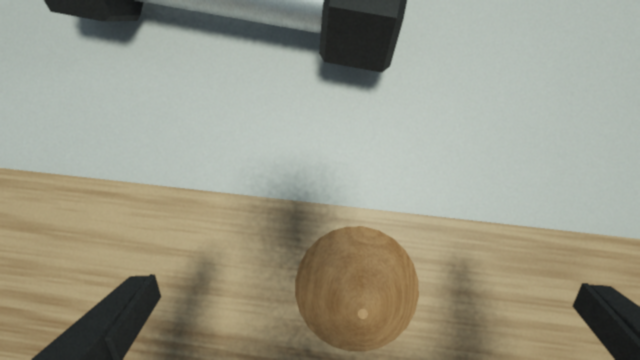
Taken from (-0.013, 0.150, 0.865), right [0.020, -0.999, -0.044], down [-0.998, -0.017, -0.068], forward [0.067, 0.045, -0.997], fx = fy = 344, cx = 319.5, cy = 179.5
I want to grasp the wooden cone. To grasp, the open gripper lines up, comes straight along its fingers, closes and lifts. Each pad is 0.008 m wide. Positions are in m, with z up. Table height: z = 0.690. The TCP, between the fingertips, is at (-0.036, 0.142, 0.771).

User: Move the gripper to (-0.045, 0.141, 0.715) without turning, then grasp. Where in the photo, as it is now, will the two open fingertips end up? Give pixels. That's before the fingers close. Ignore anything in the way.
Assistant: (227, 275) and (487, 281)

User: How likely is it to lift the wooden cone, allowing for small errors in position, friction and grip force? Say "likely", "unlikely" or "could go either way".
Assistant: unlikely

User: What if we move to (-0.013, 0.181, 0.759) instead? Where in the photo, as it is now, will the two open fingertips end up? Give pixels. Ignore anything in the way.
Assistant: (63, 200) and (414, 203)

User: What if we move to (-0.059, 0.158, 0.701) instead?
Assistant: (200, 299) and (436, 304)
